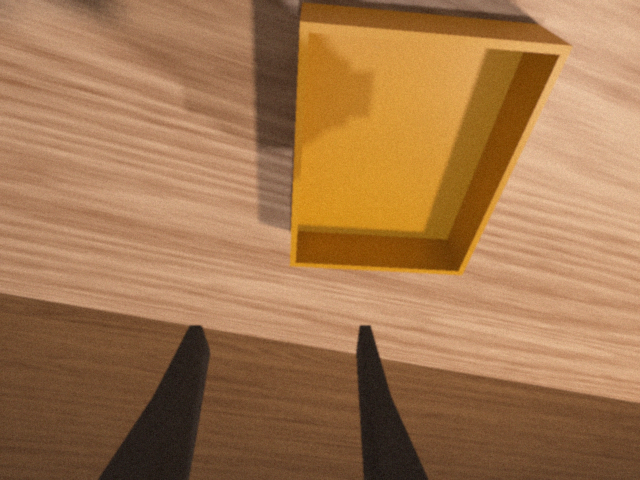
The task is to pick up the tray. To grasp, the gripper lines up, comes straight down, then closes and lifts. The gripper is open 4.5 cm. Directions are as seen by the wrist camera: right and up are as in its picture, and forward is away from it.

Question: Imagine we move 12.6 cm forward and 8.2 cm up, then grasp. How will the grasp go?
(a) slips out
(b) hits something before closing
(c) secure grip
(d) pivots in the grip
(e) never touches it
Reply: c

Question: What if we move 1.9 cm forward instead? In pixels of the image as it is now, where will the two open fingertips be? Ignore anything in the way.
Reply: (222, 324) and (352, 324)

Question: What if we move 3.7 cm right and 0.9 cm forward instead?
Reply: (329, 331) and (469, 331)

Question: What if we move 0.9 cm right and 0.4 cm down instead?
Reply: (236, 352) and (387, 352)

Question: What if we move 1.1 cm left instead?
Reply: (169, 338) and (321, 338)
